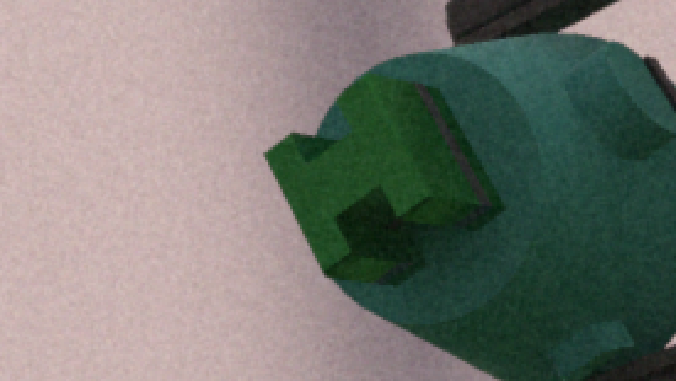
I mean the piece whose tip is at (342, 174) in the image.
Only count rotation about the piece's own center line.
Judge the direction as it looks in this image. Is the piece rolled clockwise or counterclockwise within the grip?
counterclockwise

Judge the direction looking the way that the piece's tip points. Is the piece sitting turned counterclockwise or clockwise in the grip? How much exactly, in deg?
clockwise, 9°
